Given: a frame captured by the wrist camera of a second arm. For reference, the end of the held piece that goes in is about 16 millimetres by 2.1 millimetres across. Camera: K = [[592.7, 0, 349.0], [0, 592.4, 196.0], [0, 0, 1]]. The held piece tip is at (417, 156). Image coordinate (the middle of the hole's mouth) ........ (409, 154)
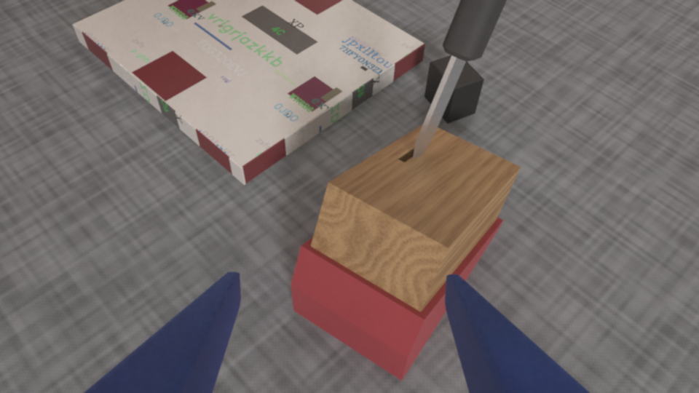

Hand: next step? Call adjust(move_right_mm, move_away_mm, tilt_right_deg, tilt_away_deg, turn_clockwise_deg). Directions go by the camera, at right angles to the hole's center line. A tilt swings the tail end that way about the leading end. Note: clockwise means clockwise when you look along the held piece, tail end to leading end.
adjust(-3.9, 0.8, -3, -6, 0)
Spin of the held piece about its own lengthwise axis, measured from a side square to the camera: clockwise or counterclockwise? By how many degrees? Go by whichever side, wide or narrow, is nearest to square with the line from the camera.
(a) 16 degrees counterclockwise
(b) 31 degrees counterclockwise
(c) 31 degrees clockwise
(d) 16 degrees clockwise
d
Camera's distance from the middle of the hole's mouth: 27.0 cm
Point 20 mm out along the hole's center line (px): (422, 114)
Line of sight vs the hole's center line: 65 degrees
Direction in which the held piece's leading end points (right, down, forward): [-0.32, 0.85, 0.43]
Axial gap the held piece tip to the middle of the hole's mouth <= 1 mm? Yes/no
Yes
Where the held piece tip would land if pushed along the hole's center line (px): (417, 157)
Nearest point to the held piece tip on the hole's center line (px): (409, 152)
